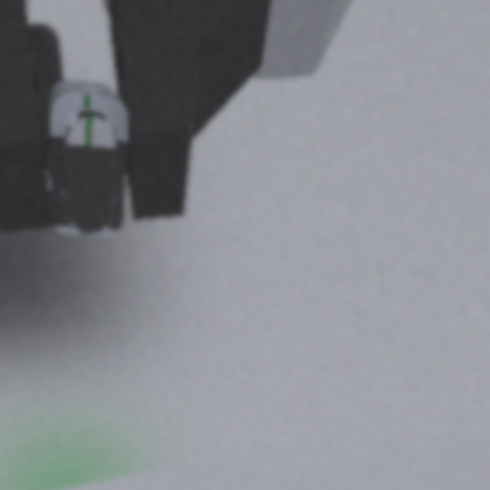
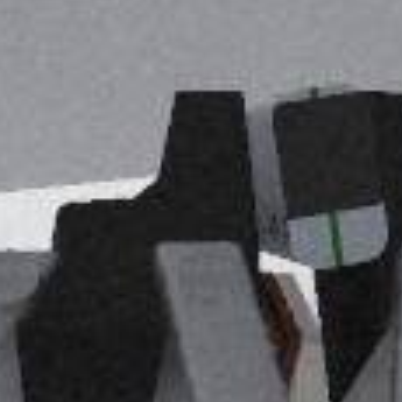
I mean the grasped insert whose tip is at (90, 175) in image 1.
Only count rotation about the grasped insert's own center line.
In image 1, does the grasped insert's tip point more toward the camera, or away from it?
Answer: toward
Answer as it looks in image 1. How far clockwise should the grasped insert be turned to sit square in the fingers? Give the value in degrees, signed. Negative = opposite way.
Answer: -9
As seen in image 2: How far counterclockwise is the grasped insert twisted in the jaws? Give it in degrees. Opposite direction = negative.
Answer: +9
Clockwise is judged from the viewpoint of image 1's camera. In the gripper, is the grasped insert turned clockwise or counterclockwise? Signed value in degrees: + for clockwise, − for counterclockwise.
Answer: +9
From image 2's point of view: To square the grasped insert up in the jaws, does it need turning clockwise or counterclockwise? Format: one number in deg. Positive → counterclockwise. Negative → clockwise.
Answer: -9
